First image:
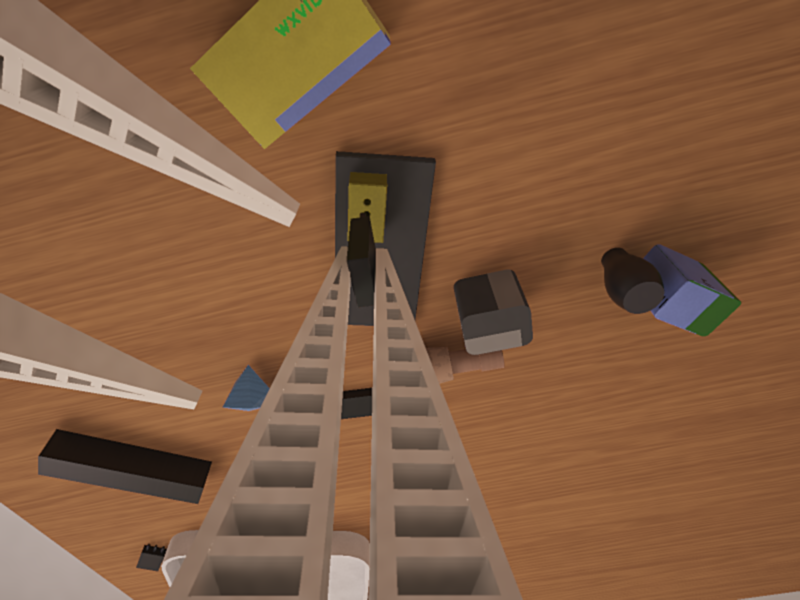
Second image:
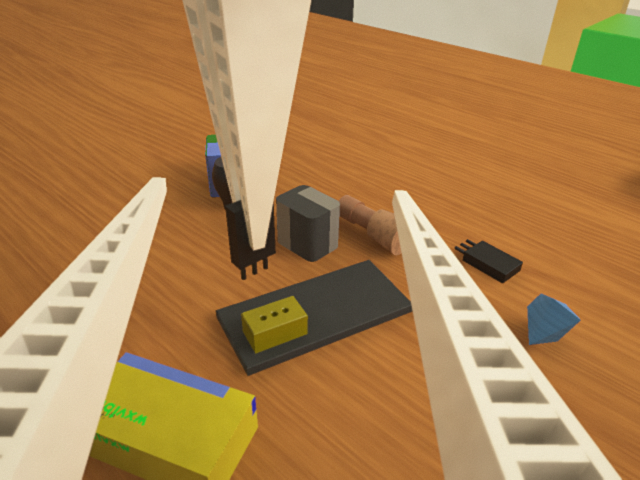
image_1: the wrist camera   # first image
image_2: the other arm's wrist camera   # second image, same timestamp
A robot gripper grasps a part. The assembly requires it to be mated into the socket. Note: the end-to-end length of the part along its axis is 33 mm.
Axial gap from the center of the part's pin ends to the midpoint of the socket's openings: 25.1 mm
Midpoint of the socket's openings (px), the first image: [366, 214]
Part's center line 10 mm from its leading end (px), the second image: [253, 252]
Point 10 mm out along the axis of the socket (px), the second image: [273, 296]
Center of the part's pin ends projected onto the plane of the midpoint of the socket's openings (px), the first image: [366, 196]
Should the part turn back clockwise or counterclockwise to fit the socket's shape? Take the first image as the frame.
clockwise
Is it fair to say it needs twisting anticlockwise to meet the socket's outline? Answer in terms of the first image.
No
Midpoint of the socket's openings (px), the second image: [274, 313]
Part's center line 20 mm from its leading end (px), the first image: [363, 260]
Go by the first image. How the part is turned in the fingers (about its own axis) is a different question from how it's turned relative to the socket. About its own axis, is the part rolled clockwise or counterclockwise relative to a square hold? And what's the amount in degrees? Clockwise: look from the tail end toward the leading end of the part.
12° counterclockwise
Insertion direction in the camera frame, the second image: [-0.02, 0.81, 0.58]
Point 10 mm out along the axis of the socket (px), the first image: [366, 227]
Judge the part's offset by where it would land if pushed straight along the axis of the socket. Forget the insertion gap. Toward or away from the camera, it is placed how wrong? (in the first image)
Too much toward the camera
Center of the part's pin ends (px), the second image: [254, 273]
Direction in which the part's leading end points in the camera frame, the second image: [-0.02, 0.81, 0.58]
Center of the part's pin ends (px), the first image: [365, 228]
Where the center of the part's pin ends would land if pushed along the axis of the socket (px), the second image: [258, 320]
